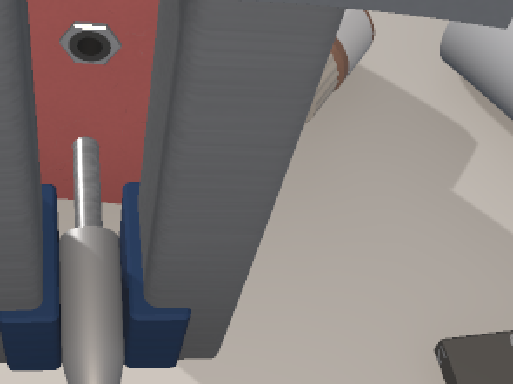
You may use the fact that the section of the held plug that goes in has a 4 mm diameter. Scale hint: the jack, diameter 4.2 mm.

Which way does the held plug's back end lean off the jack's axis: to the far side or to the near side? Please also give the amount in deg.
4° to the far side
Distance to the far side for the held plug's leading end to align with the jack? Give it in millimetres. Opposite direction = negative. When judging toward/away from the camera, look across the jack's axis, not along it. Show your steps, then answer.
Leading end at (85, 141), jack at (89, 46)
Gap along the axis ≈ 20.2 mm
Pushed straight in, it lands at (98, 54)
Its miss has a component of 7.2 px to the far side
Scale that way ≈ 4.22 px/mm
Offset = 7.2 / 4.22 = 1.7 mm
Answer: -1.7
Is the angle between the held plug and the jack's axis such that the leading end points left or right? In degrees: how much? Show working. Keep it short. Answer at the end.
Leading end at (85, 141)
30 mm back along its center line: (91, 315)
If it were straight, that would be at (62, 304)
The difference has a component of 30.8 px right
At about 7.25 px/mm, that's 30.8 / 7.25 = 4.2 mm
Its back end leans asin(4.2 / 30) = 8° that way, so its leading end points left
Answer: 8° left
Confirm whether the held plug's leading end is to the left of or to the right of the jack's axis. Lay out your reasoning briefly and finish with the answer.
Leading end at (85, 141), jack at (89, 46)
Gap along the axis ≈ 20.2 mm
Pushed straight in, it lands at (98, 54)
Its miss has a component of 9.6 px right
Scale that way ≈ 6.07 px/mm
Offset = 9.6 / 6.07 = 1.6 mm
Answer: Right
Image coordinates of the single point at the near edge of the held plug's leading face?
(86, 136)
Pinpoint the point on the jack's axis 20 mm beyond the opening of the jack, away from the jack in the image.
(76, 132)
